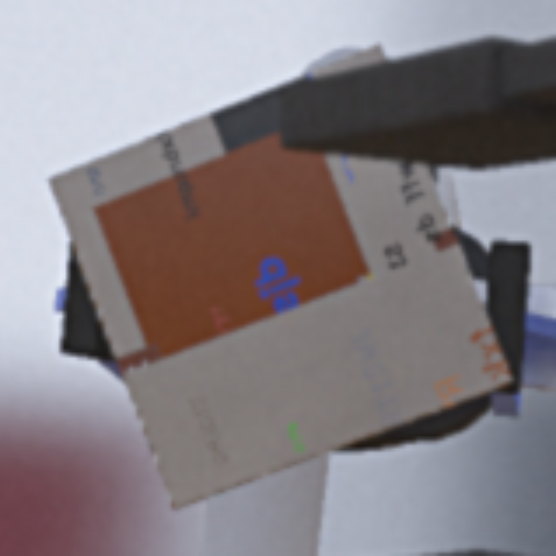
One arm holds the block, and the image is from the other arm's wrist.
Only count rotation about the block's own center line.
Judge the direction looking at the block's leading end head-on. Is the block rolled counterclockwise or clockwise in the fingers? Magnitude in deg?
26° counterclockwise
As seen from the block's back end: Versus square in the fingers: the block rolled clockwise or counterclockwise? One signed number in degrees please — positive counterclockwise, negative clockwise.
-26
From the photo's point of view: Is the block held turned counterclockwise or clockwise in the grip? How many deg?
26° counterclockwise
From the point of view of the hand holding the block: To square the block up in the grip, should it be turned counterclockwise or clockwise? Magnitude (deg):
26° counterclockwise
